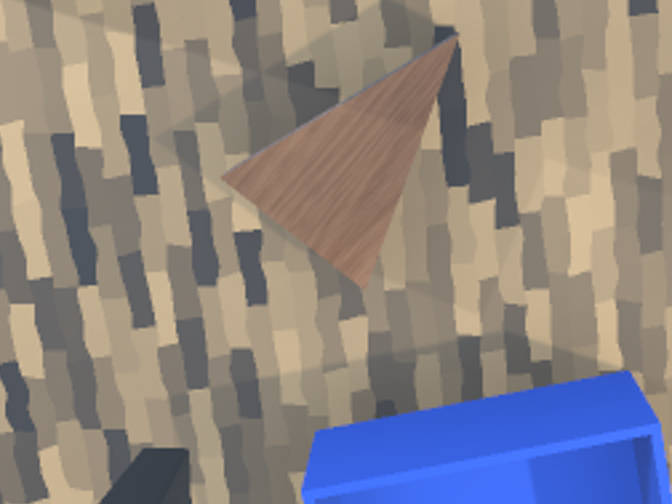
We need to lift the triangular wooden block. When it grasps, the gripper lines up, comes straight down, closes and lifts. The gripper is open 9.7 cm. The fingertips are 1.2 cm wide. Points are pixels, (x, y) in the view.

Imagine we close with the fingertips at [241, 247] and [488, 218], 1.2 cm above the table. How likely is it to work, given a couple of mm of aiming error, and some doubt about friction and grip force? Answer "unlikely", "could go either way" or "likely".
could go either way
